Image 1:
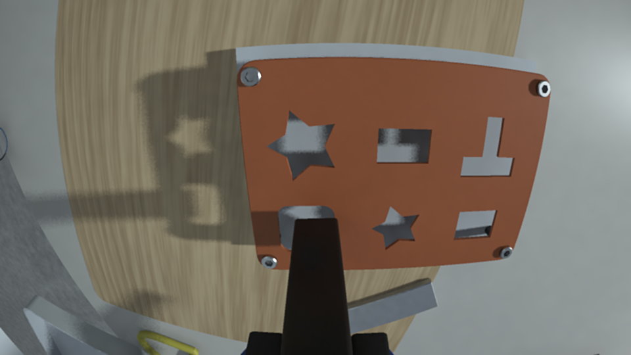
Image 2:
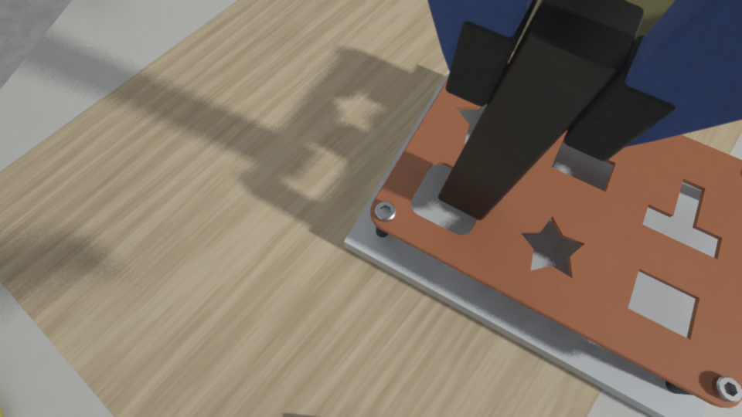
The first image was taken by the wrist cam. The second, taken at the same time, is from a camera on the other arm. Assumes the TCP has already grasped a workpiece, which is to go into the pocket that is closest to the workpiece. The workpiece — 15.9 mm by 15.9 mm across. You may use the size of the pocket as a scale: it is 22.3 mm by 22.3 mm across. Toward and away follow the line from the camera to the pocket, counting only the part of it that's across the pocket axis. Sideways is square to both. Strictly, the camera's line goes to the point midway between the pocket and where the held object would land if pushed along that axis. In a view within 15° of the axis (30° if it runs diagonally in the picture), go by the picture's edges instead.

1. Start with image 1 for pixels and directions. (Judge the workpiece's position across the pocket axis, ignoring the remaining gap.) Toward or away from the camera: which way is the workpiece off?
Toward the camera
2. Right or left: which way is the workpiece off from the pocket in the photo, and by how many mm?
Right, 4.1 mm
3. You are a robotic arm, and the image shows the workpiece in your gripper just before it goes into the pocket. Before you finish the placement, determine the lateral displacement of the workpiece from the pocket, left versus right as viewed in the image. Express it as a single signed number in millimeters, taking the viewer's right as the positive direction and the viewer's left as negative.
+4.1 mm
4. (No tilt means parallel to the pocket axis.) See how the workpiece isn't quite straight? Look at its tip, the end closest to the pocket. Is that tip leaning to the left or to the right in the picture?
Left
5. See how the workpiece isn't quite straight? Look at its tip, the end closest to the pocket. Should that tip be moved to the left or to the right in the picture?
Right
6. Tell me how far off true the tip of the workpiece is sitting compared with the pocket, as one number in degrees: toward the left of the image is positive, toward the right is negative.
2°
